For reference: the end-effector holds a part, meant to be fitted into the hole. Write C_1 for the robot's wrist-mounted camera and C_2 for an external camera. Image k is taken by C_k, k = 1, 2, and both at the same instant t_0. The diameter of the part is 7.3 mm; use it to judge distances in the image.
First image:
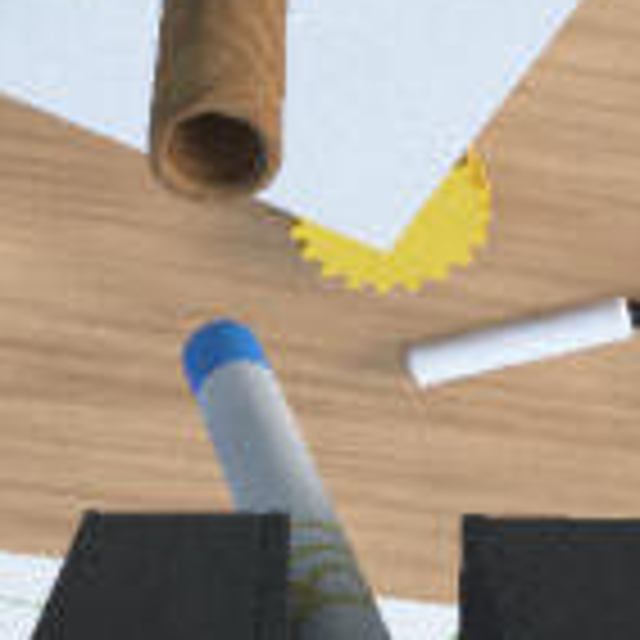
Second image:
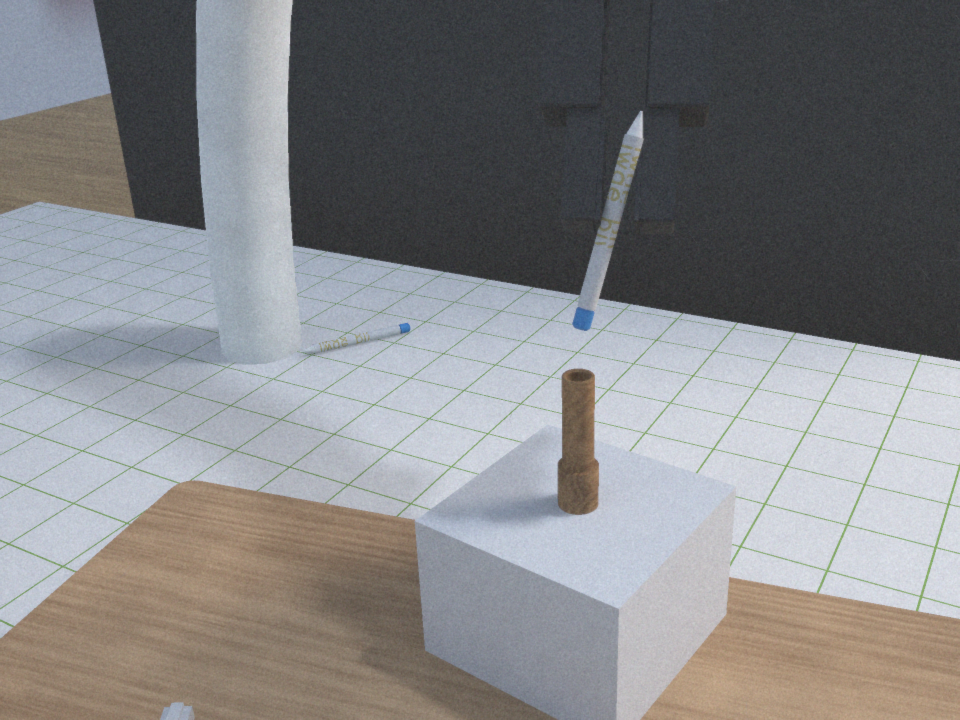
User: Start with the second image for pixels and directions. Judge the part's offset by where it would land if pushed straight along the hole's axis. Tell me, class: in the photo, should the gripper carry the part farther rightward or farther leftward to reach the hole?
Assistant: It should carry it farther leftward.
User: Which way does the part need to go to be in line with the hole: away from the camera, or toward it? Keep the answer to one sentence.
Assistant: It needs to go away from the camera.
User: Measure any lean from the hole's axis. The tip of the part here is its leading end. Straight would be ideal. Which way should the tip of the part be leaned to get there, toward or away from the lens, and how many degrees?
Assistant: Away from the lens, 14°
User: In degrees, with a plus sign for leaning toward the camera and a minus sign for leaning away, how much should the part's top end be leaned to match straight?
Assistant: +14°
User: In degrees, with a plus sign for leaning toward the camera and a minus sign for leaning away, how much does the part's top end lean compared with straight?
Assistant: -14°
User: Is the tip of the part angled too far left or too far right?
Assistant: Too far left
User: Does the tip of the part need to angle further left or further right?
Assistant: Further right
